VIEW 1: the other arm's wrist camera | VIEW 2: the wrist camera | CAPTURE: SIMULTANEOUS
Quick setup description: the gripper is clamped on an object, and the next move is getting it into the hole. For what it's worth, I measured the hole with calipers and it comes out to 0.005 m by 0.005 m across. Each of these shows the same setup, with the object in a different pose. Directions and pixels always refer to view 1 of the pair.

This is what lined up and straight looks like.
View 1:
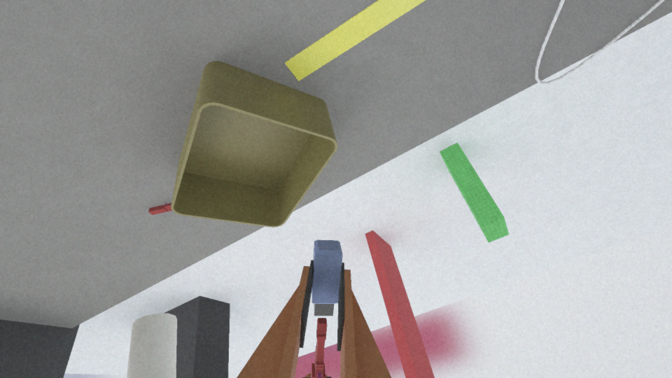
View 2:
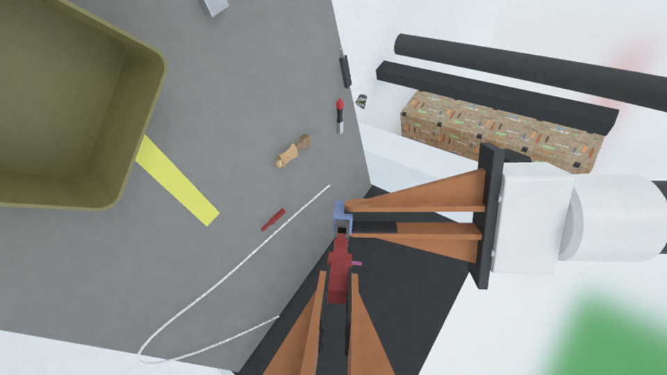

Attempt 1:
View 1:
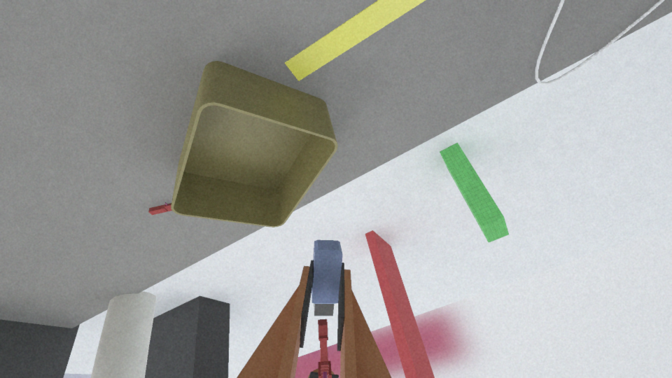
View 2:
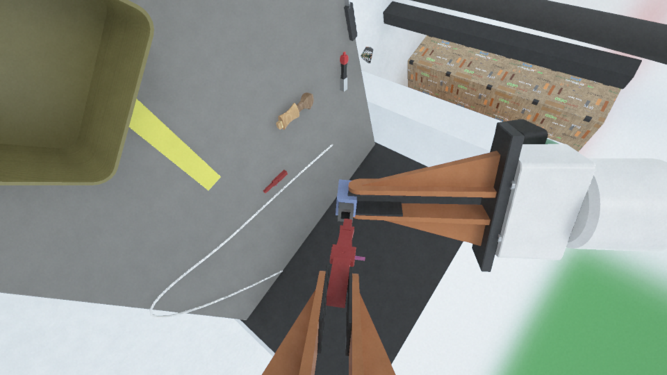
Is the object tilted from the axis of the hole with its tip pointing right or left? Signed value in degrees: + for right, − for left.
-5.4
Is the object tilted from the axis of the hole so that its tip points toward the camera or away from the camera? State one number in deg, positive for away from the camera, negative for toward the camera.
-4.2
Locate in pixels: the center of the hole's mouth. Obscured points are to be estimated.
(323, 309)
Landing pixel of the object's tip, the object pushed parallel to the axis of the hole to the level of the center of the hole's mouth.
(323, 312)
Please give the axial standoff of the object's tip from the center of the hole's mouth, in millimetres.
6 mm

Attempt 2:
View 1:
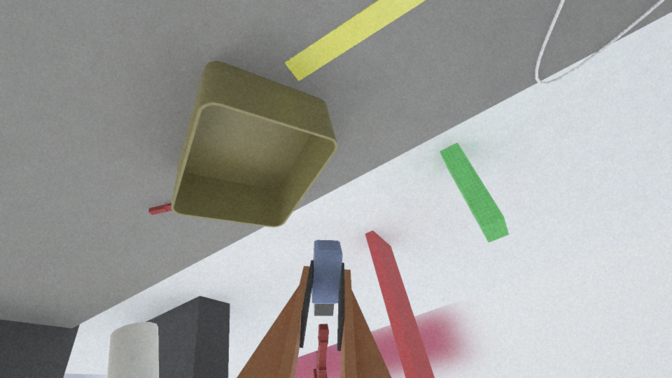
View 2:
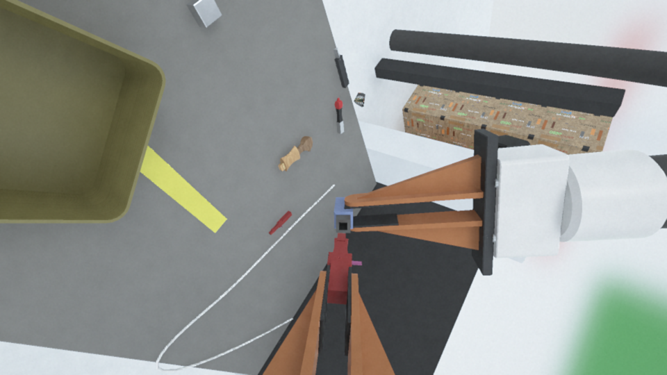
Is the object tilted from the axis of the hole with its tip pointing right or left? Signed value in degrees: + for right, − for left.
-0.4
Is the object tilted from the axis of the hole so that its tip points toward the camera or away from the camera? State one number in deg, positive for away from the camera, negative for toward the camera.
0.0
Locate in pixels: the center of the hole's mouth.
(323, 309)
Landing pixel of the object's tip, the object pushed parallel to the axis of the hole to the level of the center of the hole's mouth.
(325, 308)
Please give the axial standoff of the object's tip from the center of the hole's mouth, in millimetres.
10 mm

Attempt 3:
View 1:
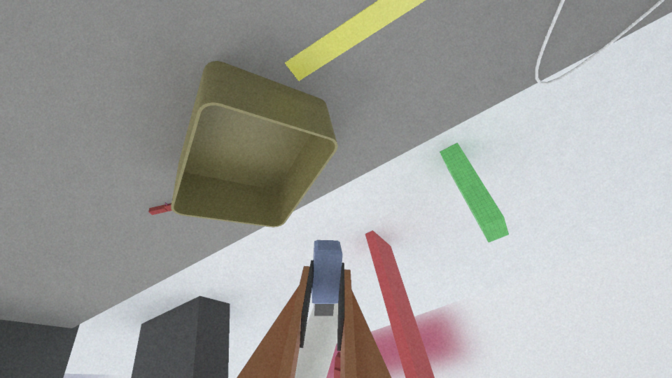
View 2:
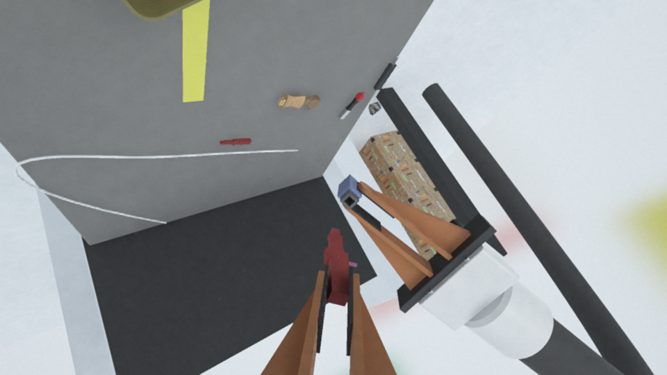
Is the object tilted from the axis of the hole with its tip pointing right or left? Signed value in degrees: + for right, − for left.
-0.8
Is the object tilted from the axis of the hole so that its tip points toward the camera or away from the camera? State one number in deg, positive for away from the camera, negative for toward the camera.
6.8
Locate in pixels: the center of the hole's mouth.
(323, 309)
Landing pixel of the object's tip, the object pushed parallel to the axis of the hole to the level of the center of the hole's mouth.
(345, 308)
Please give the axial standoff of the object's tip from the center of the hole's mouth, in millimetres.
27 mm
